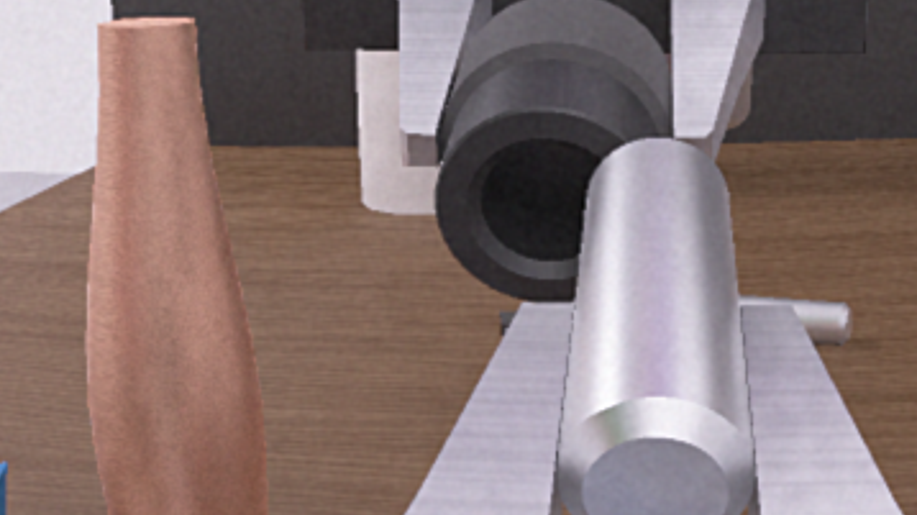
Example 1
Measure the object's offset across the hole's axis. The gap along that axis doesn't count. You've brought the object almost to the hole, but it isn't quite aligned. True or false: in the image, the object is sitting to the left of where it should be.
False
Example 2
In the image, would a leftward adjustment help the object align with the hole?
Yes
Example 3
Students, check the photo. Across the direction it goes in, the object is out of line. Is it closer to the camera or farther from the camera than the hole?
Closer
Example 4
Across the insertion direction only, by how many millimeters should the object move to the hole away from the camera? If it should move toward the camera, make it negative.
+7 mm
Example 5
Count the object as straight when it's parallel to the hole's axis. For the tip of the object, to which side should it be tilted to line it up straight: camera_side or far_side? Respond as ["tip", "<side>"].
["tip", "camera_side"]
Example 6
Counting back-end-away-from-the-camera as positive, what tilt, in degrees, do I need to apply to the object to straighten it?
2.7 degrees
